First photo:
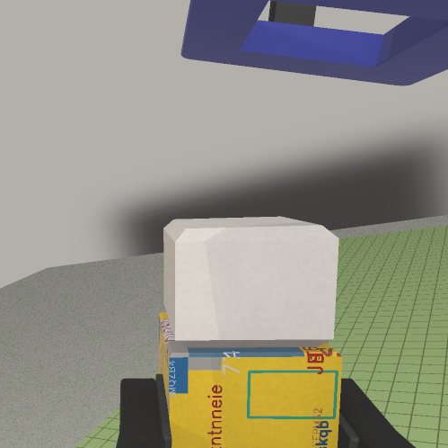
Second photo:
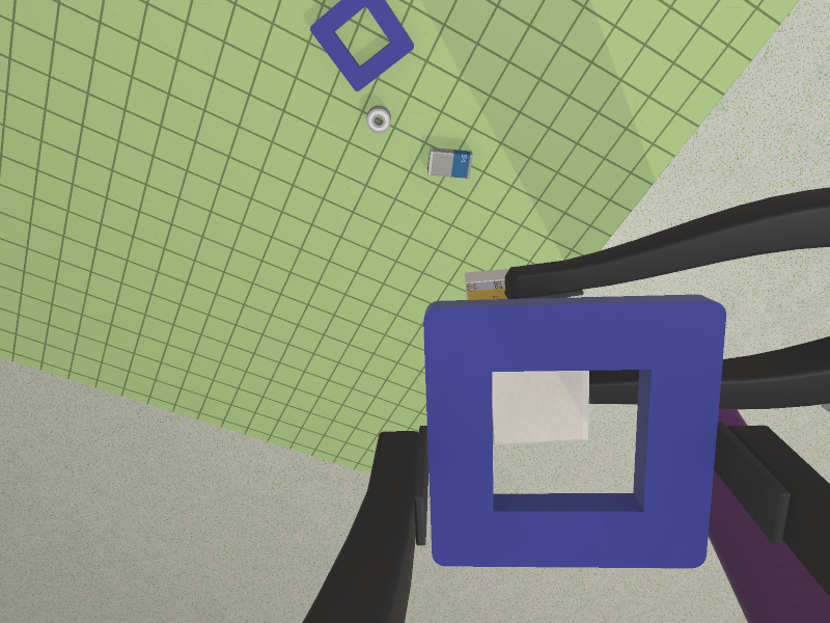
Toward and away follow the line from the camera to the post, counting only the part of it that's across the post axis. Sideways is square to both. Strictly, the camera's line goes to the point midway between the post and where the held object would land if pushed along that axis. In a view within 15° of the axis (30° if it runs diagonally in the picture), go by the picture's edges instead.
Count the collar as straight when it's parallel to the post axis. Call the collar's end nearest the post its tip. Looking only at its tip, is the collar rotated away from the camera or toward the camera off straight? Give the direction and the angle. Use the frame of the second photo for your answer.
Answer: Away from the camera, 10.4°
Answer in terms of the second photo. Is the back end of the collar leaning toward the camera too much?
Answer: Yes
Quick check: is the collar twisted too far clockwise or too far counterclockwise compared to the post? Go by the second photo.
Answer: clockwise
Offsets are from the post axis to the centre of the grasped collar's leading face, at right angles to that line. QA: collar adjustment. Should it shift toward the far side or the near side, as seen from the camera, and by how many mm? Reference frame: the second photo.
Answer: Far side, 14.2 mm
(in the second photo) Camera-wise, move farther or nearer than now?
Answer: Farther
